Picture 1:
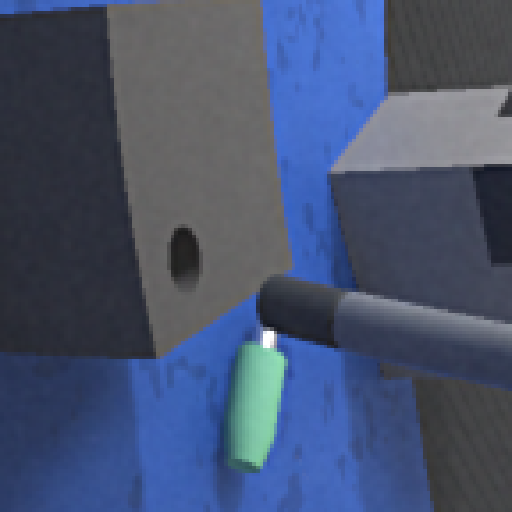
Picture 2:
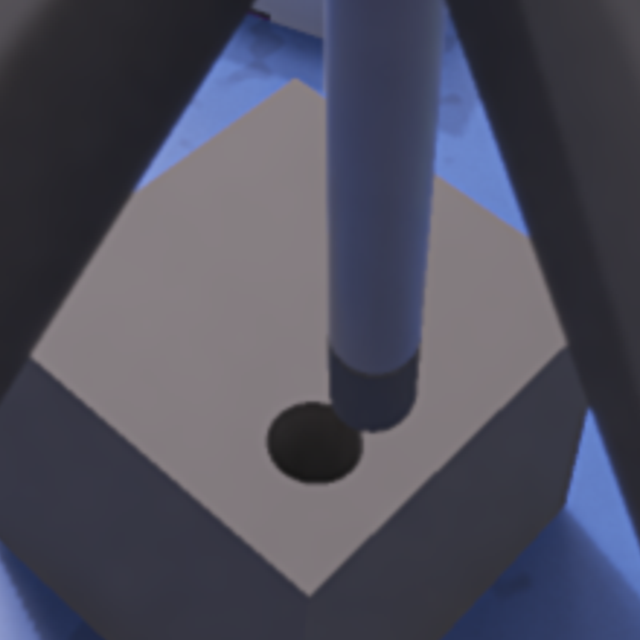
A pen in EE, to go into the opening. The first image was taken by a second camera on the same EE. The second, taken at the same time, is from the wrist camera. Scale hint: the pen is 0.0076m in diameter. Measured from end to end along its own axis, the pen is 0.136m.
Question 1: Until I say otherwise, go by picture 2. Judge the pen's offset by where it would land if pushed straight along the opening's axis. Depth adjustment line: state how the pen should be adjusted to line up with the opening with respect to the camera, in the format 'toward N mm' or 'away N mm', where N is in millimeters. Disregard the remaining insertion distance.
away 3.4 mm
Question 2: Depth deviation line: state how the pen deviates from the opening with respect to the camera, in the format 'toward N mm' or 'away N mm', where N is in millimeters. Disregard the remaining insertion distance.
toward 3.4 mm
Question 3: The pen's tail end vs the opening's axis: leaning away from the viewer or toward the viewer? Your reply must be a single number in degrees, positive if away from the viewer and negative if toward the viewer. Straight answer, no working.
-17
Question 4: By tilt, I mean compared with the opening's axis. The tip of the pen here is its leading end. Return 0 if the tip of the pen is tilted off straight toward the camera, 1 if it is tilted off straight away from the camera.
1
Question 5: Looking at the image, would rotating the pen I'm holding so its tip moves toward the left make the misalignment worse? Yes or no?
No
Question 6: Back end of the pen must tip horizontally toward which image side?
Right
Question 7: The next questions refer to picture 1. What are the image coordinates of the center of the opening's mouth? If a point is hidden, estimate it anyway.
(185, 259)
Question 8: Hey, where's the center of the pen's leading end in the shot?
(269, 301)
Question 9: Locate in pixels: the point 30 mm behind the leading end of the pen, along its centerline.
(461, 347)
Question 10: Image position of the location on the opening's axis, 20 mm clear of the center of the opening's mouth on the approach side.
(314, 257)
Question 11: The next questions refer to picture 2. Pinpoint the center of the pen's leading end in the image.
(372, 393)
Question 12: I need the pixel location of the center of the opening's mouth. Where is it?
(315, 442)
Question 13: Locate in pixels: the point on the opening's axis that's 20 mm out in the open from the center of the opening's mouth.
(332, 294)
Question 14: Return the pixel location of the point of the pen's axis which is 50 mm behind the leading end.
(382, 101)
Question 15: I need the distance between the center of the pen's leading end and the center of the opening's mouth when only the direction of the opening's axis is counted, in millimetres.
12.2 mm
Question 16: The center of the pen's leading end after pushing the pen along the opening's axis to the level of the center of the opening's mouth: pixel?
(360, 481)
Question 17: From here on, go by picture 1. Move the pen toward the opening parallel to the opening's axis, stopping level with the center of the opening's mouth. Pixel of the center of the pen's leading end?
(192, 301)
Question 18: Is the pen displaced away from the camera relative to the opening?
Yes
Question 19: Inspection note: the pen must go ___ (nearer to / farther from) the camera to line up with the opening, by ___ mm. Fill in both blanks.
Nearer to, 1.3 mm
